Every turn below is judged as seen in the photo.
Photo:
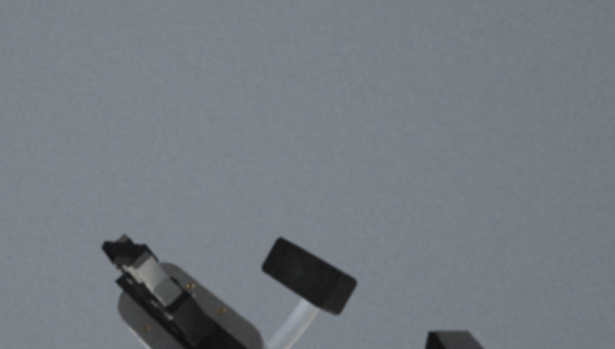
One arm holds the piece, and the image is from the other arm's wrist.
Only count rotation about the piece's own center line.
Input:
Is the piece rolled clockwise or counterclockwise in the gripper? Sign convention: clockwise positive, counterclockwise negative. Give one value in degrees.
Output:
10
